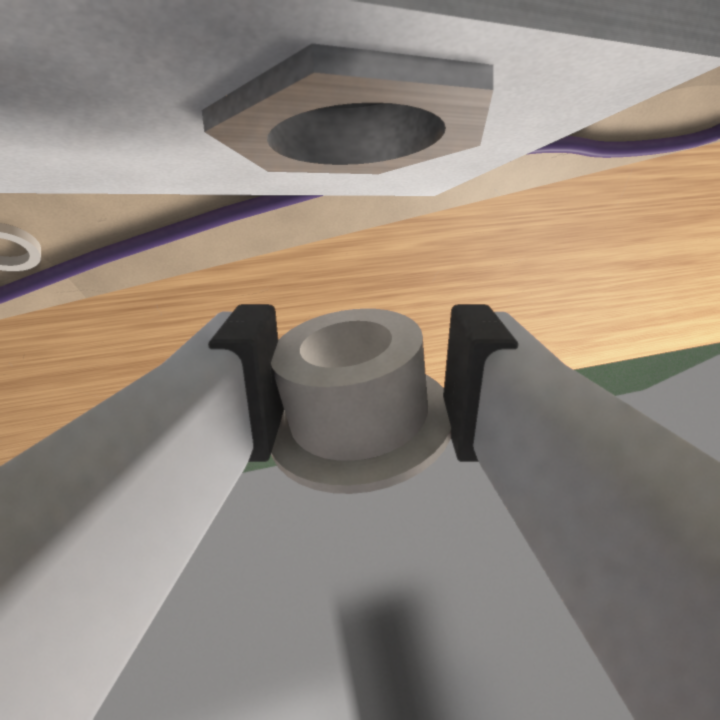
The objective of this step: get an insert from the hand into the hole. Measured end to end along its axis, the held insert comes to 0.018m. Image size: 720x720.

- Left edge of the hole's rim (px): (268, 145)
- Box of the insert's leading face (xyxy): [270, 308, 422, 386]
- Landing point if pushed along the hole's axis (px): (331, 144)
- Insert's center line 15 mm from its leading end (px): (357, 408)
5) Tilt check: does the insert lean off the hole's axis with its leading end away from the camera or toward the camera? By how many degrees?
Toward, 22 degrees
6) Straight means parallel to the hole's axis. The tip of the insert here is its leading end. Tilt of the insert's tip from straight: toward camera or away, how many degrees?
Toward, 22°
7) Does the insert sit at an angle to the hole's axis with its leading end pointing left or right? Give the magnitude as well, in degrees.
Left, 5 degrees
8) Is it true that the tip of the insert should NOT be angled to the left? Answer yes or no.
yes
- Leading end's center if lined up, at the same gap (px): (368, 341)
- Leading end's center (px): (345, 342)
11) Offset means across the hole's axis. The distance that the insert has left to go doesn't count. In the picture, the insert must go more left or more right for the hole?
More right
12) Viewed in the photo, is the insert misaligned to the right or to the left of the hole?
Left
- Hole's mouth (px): (356, 139)
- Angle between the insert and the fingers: 96 degrees
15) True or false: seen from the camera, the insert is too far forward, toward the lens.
False
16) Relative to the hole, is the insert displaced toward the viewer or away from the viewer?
Away from the viewer
